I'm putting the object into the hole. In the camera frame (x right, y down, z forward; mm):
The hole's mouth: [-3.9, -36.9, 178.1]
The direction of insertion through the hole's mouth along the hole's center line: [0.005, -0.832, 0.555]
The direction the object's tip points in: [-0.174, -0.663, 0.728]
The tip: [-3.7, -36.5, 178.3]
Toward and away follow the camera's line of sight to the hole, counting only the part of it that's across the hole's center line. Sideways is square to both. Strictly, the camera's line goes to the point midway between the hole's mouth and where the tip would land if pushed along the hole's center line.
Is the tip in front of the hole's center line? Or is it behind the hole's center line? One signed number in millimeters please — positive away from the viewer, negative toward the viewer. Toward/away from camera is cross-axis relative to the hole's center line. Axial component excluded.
0.4
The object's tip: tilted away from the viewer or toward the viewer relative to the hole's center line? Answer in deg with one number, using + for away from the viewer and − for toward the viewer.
14
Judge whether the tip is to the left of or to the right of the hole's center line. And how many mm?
0.3 mm right
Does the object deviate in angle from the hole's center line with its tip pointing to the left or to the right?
left
